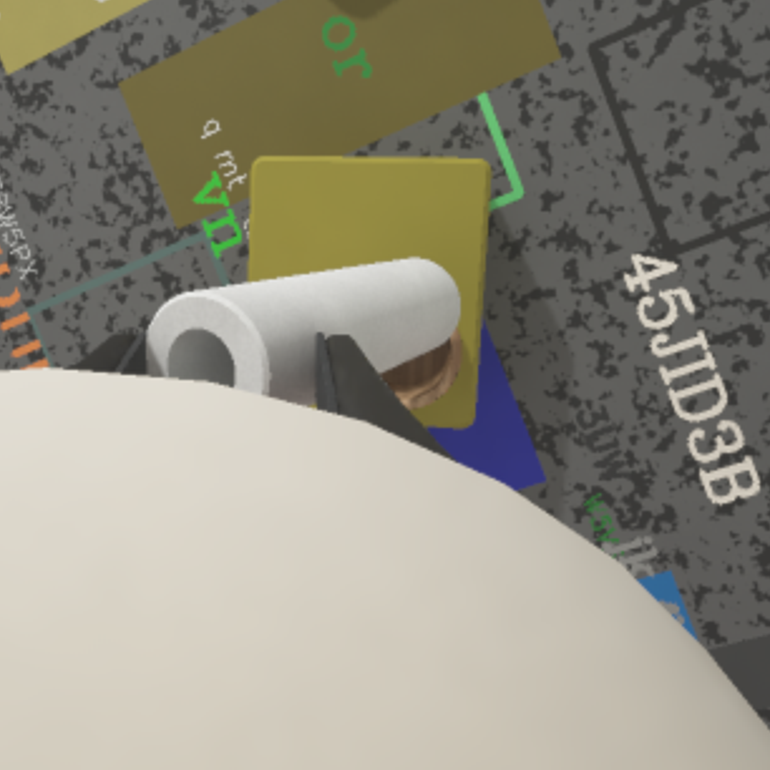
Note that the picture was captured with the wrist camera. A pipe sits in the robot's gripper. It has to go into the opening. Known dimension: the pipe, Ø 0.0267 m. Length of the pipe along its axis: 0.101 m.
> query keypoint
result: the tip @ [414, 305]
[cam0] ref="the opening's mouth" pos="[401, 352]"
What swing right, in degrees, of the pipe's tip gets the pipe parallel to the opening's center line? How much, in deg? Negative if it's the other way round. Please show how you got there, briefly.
Tip at [414, 305]
50 mm back along its center line: [335, 329]
If it were straight, that would be at [407, 322]
The difference has a component of 73.3 px left
At about 4.5 px/mm, that's 73.3 / 4.5 = 16.3 mm
Its rear end leans asin(16.3 / 50) = 19° that way, so its tip points right
Answer: -19
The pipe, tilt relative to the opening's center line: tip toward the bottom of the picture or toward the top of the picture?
up
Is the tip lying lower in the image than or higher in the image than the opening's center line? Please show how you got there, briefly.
Tip at [414, 305], opening at [401, 352]
Gap along the axis ≈ 12.1 mm
Pushed straight in, it lands at [415, 302]
Its miss has a component of 50.2 px toward the top of the picture
Scale that way ≈ 3.32 px/mm
Offset = 50.2 / 3.32 = 15.1 mm
Answer: higher
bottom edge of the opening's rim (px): [400, 400]
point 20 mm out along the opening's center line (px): [398, 361]
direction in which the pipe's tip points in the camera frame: [0.51, -0.15, 0.85]
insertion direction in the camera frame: [0.20, -0.12, 0.97]
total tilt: 19°
